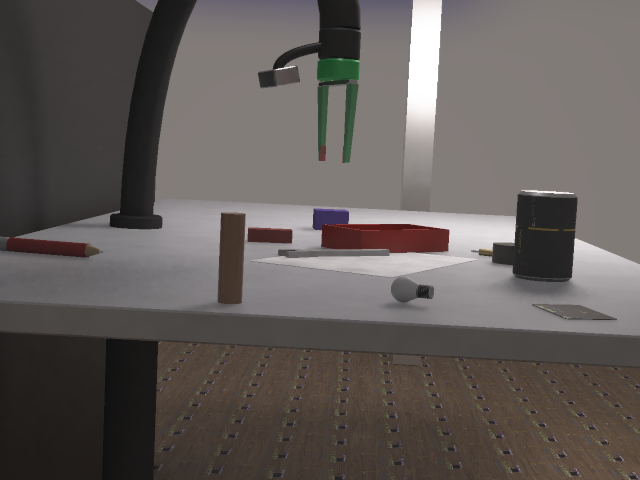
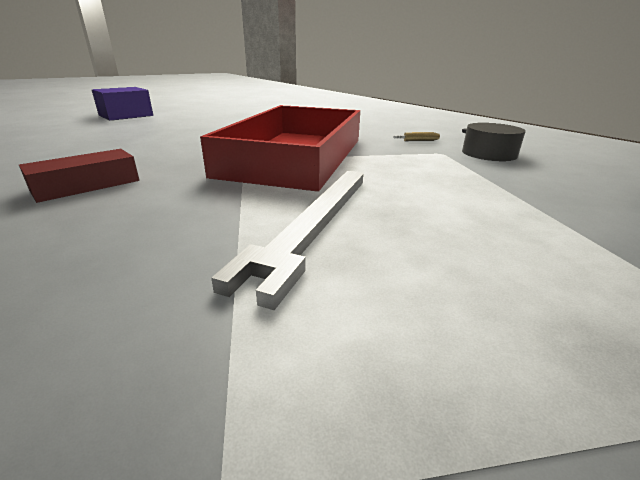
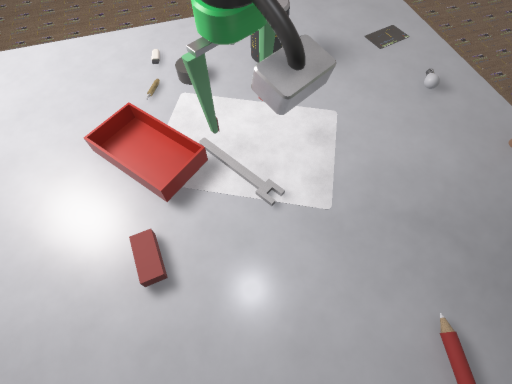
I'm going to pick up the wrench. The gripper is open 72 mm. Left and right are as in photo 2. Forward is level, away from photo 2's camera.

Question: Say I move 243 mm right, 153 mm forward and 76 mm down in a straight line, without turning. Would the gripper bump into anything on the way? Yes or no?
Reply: No
